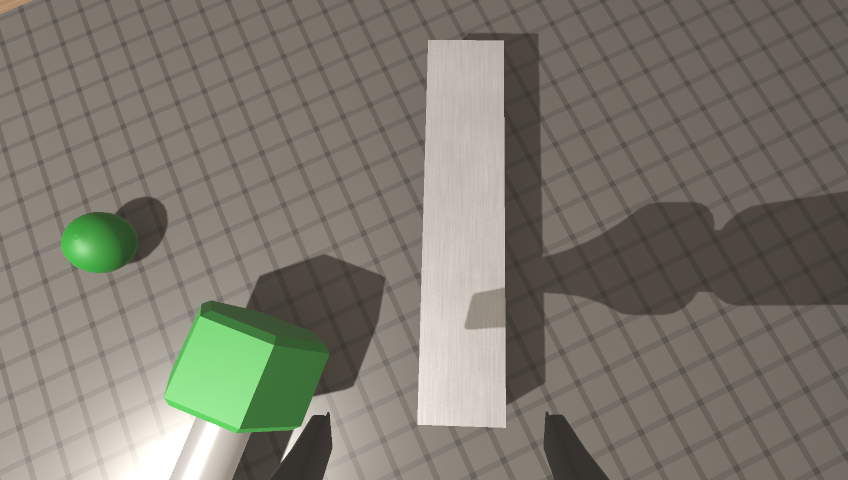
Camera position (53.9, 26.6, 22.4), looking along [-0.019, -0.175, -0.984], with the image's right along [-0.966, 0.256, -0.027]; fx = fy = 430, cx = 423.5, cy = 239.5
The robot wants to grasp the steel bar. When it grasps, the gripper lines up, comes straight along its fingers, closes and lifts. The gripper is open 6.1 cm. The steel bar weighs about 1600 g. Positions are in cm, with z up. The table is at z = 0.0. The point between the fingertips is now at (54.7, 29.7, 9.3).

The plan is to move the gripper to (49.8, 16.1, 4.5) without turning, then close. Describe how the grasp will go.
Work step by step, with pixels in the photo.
Open fingertips: (396, 65) and (530, 62)
Their height above the table: 4.5 cm
Way in: clear.
Between the pads: nothing. They close 1.3 cm short of it.
Answer: The fingers miss it, and close on air.

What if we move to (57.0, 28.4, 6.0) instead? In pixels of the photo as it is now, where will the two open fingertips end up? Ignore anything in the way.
(284, 385) and (449, 384)

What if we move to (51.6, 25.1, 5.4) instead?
(405, 264) and (559, 262)

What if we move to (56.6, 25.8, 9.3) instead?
(242, 314) and (444, 312)

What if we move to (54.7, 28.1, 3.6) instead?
(354, 354) and (498, 353)
